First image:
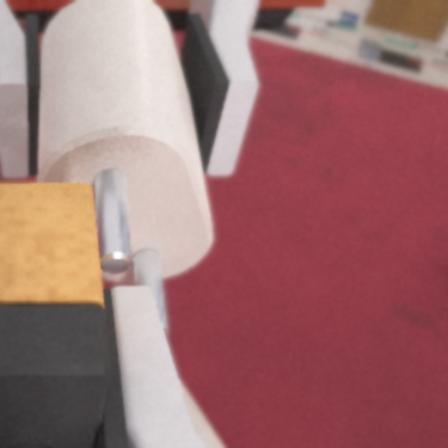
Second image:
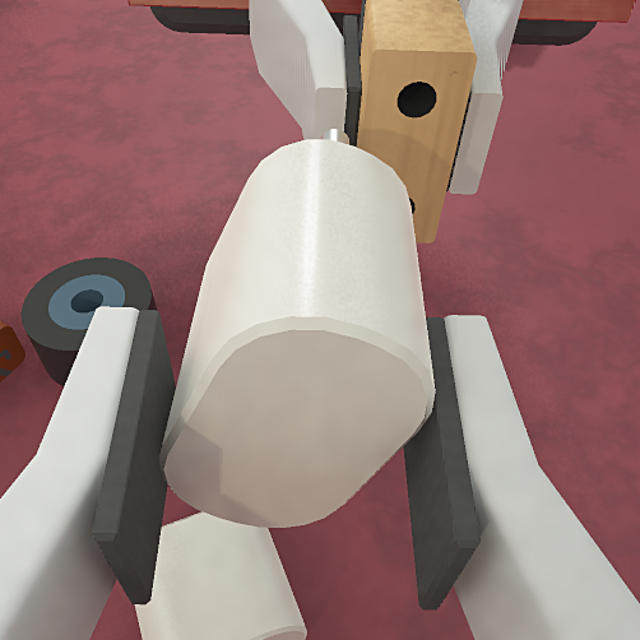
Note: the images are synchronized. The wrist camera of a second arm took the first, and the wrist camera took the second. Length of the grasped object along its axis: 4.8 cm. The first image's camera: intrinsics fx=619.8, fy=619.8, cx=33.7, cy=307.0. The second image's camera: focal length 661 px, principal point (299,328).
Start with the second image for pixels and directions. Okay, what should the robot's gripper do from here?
Swing the grasped object's rear end 5 degrees further from the camera, pivoting on its leading end. Turn it 24 degrees anticlockwise, as seen from its rear end. Move the grasped object 15.5 mm to the right and 3.9 mm nearer to the camera. Then slide it straight in.
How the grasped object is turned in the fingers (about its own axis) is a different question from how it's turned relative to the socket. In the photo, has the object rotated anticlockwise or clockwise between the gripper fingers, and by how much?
It has rotated 24° clockwise between the fingers.
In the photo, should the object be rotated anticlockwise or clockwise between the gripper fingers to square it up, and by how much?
It should be rotated 24° anticlockwise between the fingers.
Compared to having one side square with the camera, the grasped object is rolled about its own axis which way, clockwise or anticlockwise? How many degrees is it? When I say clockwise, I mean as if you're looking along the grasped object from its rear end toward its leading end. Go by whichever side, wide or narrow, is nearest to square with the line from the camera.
clockwise, 22 degrees
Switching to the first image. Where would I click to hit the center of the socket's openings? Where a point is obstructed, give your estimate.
(29,282)
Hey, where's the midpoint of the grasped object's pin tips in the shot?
(137,304)
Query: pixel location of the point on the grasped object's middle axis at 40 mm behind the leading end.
(120,111)
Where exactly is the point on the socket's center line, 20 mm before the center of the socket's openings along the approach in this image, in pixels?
(28,180)
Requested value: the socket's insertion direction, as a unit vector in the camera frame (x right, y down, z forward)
[0.01, 0.78, -0.62]
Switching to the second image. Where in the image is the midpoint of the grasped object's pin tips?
(306,191)
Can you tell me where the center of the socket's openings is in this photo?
(406,158)
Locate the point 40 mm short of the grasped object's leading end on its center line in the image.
(290,384)
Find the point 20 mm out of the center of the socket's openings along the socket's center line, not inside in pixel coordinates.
(419,248)
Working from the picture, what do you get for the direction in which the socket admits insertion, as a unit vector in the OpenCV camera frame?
[0.02, -0.75, 0.66]
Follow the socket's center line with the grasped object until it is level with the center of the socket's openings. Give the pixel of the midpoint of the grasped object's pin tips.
(306,187)
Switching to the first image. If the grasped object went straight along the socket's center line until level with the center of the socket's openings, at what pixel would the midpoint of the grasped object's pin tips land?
(137,310)
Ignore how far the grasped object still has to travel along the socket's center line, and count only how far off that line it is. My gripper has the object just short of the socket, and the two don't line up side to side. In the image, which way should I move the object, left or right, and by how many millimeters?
Left, 14.1 mm
